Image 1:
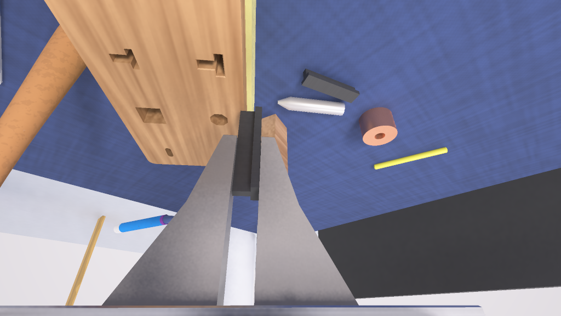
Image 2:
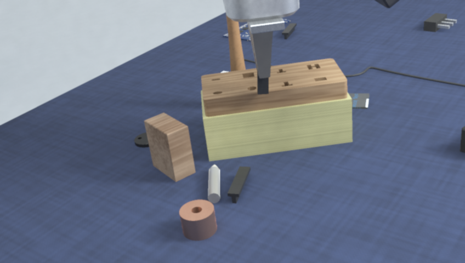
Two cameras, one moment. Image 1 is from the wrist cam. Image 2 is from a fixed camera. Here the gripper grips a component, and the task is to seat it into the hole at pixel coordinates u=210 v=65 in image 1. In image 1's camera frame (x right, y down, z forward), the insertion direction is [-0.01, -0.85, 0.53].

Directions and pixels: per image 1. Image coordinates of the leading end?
[251, 114]

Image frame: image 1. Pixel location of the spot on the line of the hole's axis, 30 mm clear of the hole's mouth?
[196, 130]

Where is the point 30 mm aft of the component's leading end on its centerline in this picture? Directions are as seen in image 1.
[247, 170]

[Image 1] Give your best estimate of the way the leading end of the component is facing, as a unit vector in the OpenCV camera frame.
[-0.02, -0.80, 0.60]

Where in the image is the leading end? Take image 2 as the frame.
[262, 92]

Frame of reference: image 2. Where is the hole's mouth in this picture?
[286, 83]

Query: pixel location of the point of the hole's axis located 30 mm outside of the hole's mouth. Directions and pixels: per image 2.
[284, 51]

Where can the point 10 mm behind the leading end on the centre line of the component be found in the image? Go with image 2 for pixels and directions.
[262, 81]

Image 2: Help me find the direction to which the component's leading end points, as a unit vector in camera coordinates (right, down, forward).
[0.02, 0.88, 0.47]

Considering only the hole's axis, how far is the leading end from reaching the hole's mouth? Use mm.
1.9 mm

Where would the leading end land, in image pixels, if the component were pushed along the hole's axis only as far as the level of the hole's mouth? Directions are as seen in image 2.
[262, 94]

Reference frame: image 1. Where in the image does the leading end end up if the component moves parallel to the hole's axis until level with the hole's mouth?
[251, 110]

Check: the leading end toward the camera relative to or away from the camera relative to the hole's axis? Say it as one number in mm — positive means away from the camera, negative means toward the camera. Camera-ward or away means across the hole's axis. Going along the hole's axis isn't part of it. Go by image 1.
20.3

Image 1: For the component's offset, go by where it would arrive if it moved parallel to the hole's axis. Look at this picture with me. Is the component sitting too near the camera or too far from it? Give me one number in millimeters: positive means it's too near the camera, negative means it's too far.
-20.3 mm

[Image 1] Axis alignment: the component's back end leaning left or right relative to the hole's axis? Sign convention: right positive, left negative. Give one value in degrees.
0

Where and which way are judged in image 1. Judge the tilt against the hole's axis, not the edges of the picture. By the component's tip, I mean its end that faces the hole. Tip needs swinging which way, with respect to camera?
Toward the camera.

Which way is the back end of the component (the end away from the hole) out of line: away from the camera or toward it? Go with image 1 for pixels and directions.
Toward it
